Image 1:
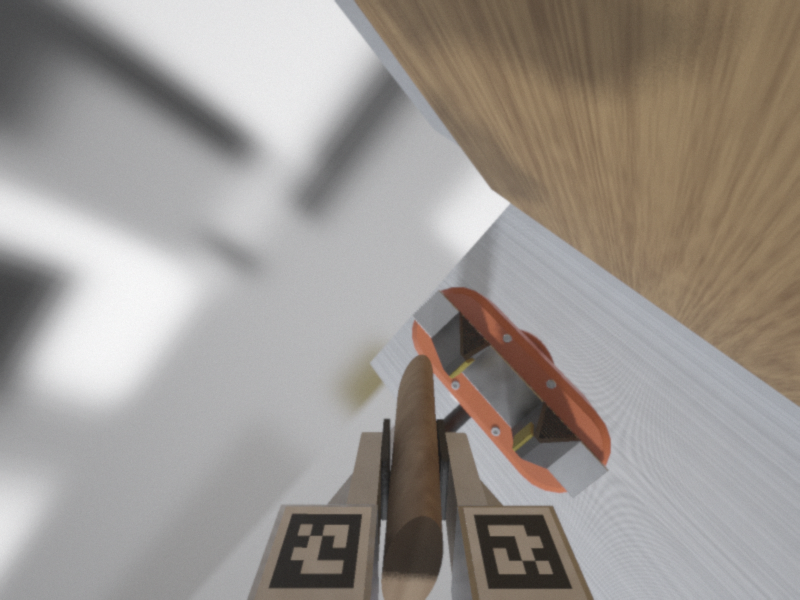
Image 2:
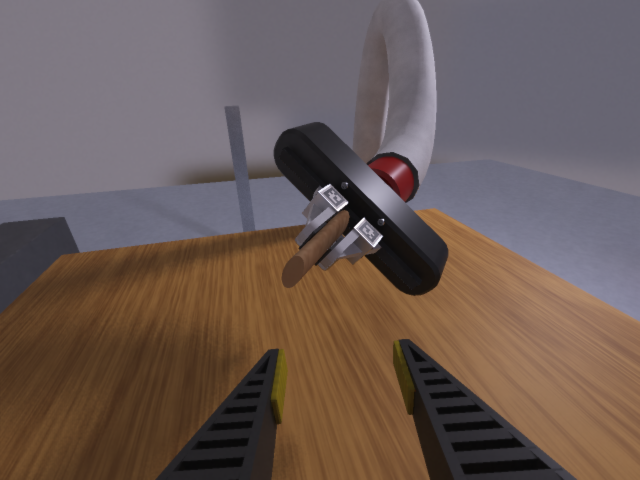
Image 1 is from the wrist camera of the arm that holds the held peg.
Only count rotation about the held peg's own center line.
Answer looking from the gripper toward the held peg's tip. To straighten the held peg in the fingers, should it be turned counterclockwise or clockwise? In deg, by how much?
9° counterclockwise

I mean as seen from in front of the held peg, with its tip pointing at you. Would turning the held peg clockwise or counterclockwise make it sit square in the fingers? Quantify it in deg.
9° clockwise

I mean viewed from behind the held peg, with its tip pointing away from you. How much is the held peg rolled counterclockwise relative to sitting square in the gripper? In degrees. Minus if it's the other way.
-9

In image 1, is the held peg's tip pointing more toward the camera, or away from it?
away

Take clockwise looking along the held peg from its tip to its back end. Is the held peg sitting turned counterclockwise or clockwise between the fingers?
counterclockwise
